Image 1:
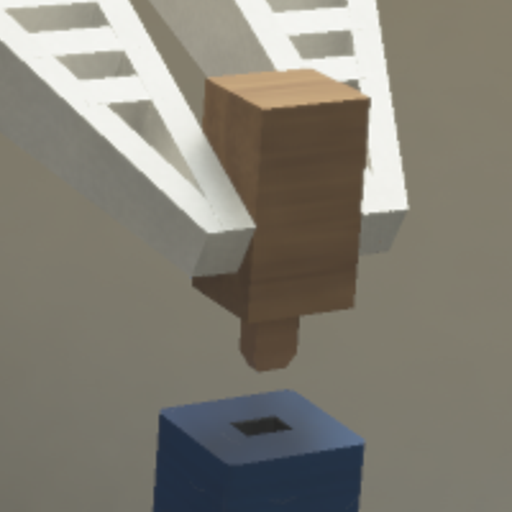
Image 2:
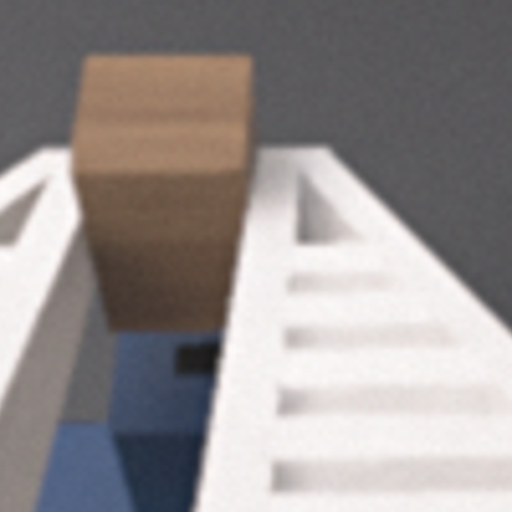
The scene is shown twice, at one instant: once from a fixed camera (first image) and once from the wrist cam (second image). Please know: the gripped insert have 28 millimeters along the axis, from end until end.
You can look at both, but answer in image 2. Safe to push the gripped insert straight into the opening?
Yes. It's lined up and straight, so guide it straight in.
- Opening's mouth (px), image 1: (261, 426)
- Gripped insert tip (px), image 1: (266, 366)
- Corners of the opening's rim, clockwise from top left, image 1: (231, 423), (274, 416), (291, 428), (247, 435)
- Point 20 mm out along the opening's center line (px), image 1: (277, 227)
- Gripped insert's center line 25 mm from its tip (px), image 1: (285, 115)
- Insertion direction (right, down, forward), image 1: [-0.05, 0.97, 0.22]
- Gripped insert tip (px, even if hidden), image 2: (197, 321)
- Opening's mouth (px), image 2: (204, 358)
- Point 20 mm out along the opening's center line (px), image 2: (181, 226)
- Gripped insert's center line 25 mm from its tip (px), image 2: (166, 135)
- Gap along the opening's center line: 6.1 mm
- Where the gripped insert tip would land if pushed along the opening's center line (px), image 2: (204, 358)
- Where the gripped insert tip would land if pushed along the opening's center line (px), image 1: (262, 426)
